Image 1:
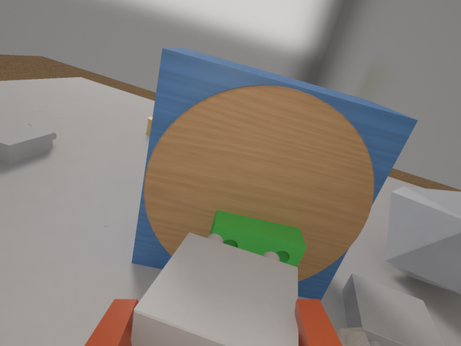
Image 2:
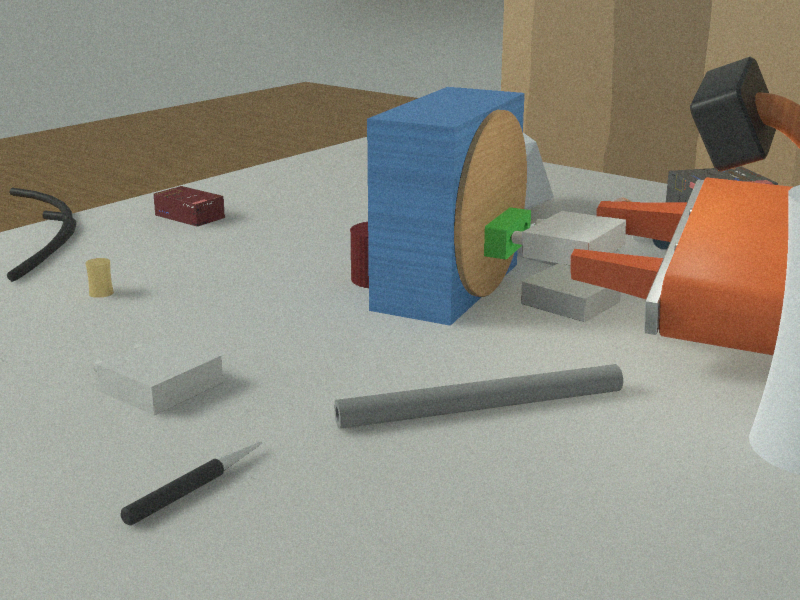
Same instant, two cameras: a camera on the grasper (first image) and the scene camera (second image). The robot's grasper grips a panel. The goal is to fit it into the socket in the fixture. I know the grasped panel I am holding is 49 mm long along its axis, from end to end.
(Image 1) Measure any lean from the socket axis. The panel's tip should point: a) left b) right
a
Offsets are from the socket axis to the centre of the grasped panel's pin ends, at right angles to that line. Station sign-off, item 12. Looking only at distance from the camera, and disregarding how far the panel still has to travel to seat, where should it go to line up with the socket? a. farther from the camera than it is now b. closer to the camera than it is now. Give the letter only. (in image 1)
a
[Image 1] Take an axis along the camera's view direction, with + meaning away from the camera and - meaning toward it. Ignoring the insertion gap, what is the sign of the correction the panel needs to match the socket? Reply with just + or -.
+
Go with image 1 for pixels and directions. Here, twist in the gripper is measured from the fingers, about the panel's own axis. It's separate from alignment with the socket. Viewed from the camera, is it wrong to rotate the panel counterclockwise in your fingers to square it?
No
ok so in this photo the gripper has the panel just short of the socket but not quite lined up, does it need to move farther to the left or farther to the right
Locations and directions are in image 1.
farther to the right
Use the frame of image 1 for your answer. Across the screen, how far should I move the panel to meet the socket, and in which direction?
5.3 mm to the right
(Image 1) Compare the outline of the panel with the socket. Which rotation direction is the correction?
Clockwise
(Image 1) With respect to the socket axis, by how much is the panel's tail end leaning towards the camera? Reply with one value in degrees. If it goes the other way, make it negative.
7.6
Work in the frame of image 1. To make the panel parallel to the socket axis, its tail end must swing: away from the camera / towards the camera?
Away
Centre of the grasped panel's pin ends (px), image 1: (242, 249)
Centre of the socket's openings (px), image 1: (255, 251)
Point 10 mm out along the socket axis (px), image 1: (257, 268)
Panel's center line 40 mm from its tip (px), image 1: (217, 329)
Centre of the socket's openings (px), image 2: (518, 234)
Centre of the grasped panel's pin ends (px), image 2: (525, 230)
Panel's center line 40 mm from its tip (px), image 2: (591, 241)
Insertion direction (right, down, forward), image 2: [-0.90, -0.16, 0.40]
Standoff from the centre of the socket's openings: 6.5 mm
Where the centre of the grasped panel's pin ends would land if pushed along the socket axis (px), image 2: (514, 229)
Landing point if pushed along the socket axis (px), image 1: (242, 239)
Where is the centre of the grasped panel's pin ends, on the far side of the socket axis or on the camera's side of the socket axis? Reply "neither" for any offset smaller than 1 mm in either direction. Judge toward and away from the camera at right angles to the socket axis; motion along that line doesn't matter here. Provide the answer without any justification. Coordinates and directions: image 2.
Camera's side
